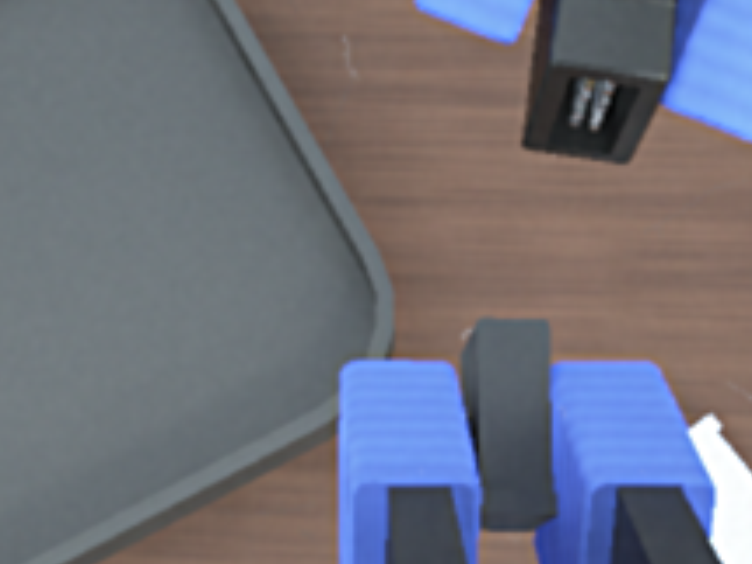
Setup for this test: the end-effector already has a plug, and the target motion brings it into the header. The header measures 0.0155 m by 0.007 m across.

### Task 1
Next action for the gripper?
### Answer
Tilt the plug's tail end 7° to the left and 6° nearer to the camera, pivoting on its leading end. Move the plug 0.62 cm to the right and 0.12 cm further from the camera. Then slide it straight in.
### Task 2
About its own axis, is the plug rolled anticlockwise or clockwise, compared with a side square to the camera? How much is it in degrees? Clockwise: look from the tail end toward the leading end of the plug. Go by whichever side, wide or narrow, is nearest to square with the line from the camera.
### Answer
8° clockwise
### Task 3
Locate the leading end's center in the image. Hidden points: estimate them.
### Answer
(502, 335)
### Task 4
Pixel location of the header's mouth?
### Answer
(591, 117)
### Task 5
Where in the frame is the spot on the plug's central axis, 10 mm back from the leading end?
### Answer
(504, 440)
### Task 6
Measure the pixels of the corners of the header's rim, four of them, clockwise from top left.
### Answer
(570, 77), (642, 87), (611, 154), (545, 144)
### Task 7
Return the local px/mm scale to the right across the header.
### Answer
10.0
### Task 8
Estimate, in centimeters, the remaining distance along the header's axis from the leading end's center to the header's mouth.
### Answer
2.48 cm
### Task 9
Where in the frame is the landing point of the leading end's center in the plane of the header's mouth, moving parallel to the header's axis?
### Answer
(530, 106)
